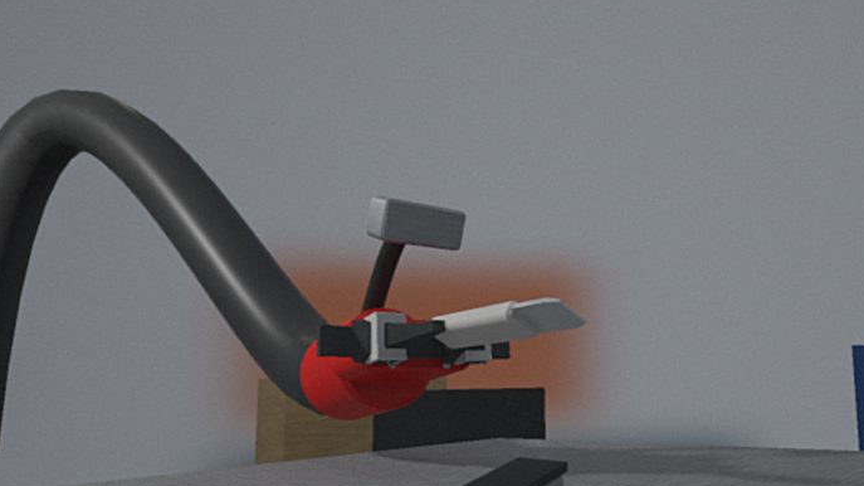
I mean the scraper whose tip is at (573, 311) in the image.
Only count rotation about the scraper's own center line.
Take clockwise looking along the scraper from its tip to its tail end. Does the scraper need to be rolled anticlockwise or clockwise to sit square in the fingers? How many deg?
Anticlockwise, 31°
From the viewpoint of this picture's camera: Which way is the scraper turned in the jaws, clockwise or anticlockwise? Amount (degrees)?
Clockwise, 31°
